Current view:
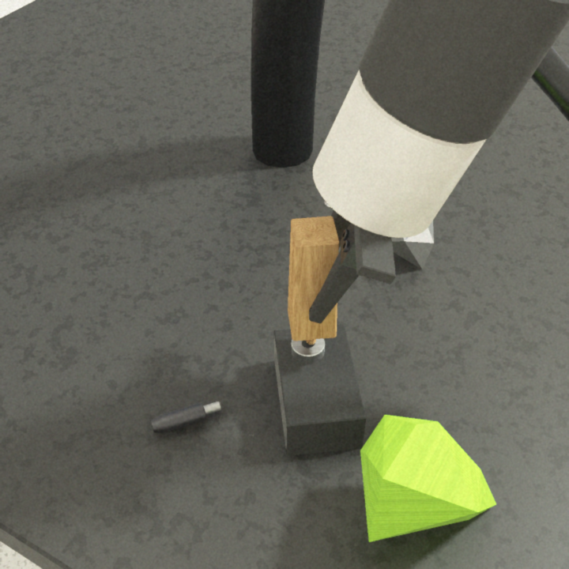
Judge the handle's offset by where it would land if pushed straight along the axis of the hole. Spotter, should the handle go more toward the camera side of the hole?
Yes

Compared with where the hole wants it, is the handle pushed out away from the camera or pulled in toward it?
Pushed out

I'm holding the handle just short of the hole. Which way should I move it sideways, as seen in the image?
Left.

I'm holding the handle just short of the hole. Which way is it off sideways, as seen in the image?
Right.

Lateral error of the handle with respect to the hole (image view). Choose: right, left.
Right
